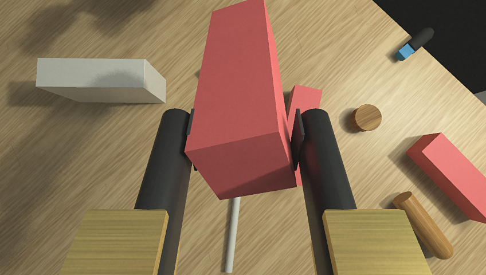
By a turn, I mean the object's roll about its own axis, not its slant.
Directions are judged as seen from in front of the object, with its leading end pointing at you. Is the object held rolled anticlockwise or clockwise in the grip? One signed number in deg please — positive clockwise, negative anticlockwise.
18
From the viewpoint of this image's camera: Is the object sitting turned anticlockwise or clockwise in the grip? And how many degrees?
18 degrees anticlockwise
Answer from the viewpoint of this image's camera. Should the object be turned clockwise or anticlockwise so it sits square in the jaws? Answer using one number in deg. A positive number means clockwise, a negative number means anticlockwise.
18
